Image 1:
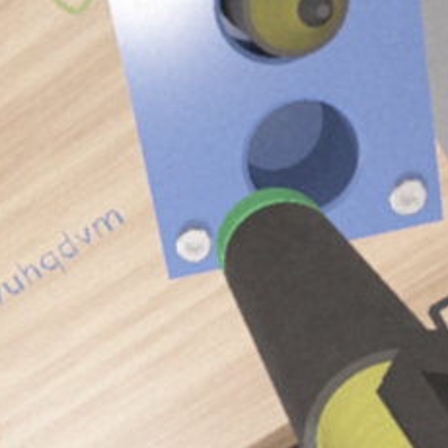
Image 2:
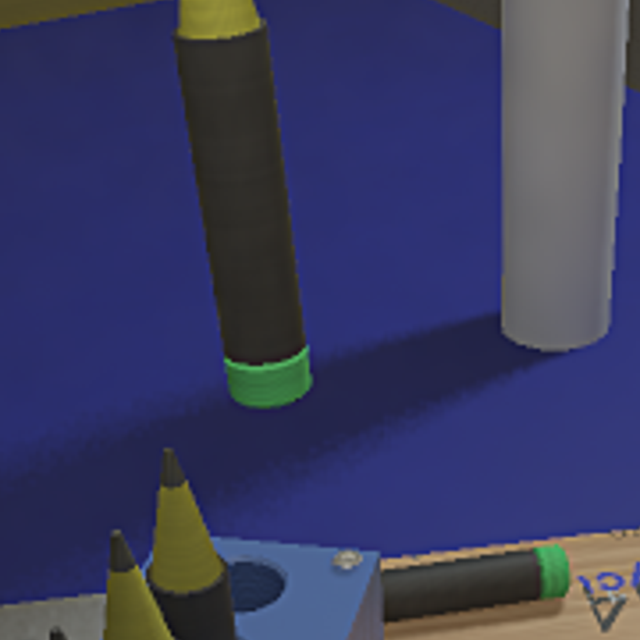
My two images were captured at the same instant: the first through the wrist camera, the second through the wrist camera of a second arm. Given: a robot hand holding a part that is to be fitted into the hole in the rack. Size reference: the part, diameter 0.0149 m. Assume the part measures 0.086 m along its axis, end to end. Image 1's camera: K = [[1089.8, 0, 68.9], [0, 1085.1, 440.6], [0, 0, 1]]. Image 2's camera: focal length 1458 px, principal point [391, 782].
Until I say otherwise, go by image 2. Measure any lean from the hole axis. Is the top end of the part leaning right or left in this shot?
Left.
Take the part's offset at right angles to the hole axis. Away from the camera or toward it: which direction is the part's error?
Toward the camera.
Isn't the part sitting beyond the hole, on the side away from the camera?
No
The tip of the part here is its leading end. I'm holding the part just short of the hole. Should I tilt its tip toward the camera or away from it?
Away from the camera.
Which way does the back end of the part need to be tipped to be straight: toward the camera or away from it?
The back end needs to be tipped toward the camera.
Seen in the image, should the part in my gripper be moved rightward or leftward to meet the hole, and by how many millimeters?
Leftward, 10 mm
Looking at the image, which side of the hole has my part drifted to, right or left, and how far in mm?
Right, 10 mm
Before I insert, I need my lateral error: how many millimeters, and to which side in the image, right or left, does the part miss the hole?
10 mm, right
